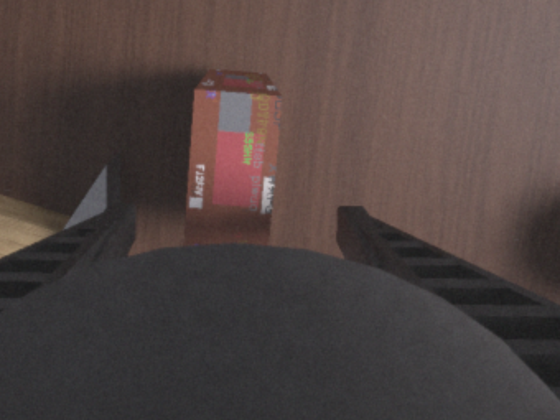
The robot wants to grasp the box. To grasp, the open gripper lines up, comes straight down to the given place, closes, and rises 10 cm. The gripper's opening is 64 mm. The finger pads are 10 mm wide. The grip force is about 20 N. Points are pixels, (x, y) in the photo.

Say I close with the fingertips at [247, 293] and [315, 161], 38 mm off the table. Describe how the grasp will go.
It slips out as the fingers close.
